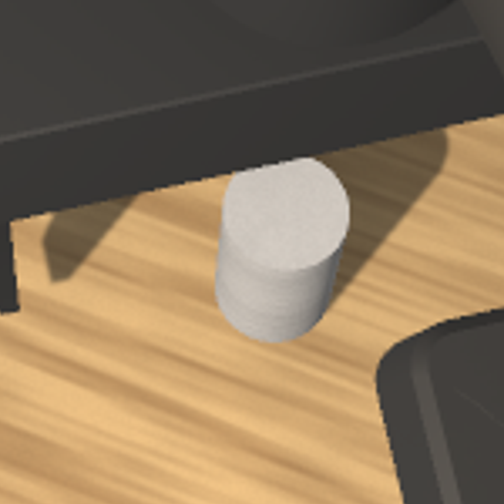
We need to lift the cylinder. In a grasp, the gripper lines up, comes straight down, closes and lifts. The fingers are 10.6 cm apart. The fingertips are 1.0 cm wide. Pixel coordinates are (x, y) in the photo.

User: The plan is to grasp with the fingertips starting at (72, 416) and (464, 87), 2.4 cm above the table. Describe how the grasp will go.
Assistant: It's held firmly, and lifts cleanly.
